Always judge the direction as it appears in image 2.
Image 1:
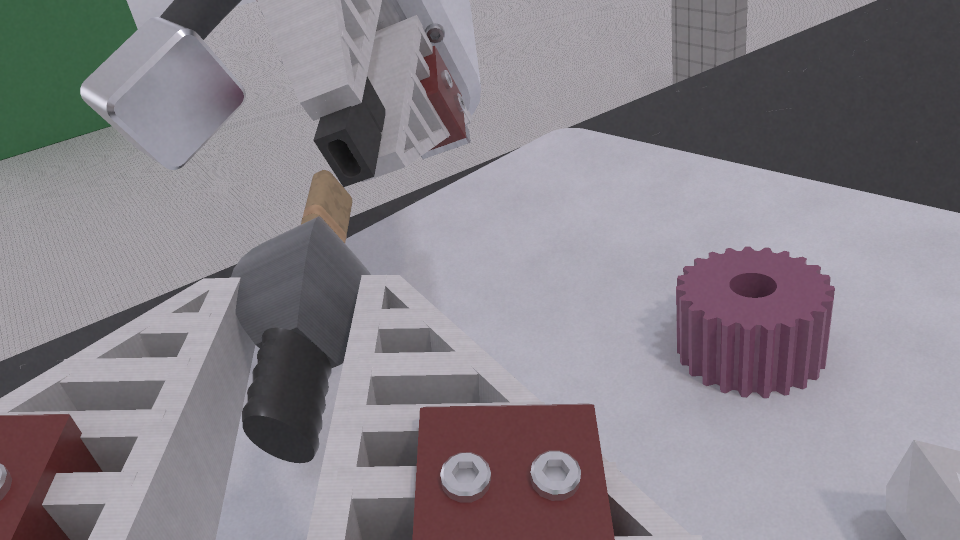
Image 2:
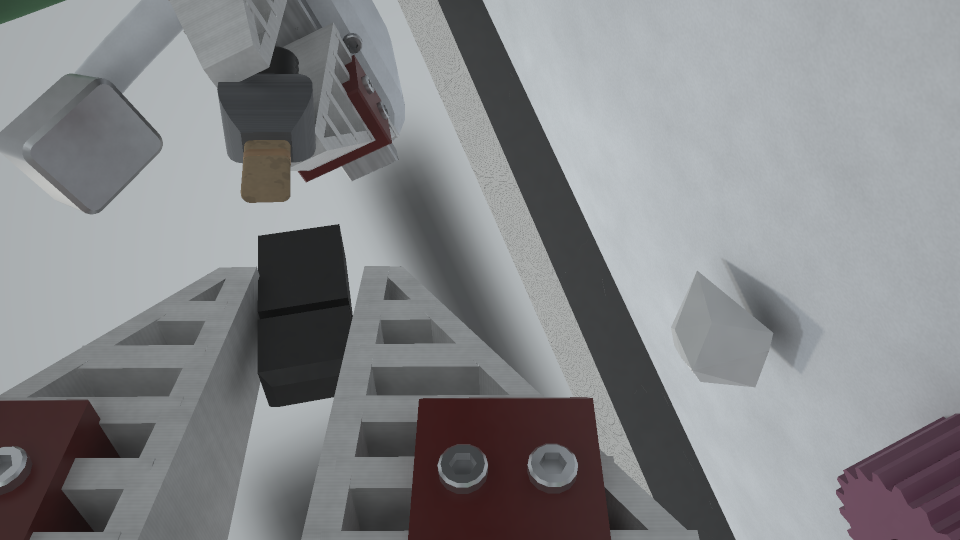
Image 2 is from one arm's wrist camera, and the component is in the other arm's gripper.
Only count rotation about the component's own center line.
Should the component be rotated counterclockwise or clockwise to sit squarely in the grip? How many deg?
counterclockwise, 28.0°
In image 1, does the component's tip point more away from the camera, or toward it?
away
